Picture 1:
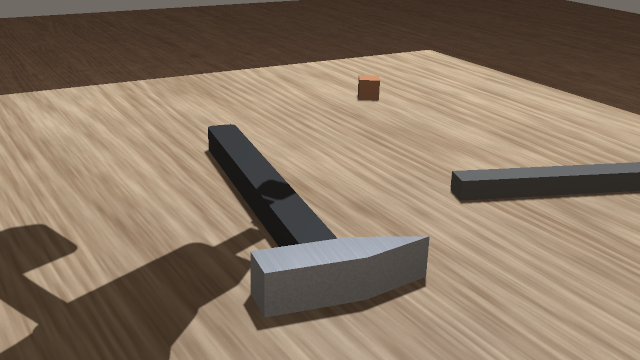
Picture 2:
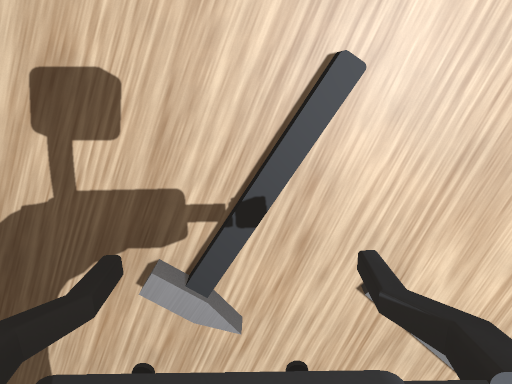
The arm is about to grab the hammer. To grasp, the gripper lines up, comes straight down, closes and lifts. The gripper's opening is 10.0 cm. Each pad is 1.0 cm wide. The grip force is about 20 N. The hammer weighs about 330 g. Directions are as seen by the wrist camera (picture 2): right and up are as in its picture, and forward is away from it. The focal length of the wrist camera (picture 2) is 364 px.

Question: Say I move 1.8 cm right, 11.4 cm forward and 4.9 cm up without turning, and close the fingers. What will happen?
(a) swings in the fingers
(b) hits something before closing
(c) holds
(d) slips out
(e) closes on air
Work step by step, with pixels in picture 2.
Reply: Open fingertips: (203, 168) and (339, 164)
Their height above the table: 1.1 cm
Way in: clear.
The fingers overlap it by 0.6 cm from their tips.
Width at the pads: 2.8 cm
Once gripped, the pads press on it about 25° from head-on.
Weight: about 330 g
Center of mass: (197, 282), 11.9 cm horizontally from the middle of where it's gripped
That's more twist than the pads can resist.
Answer: a
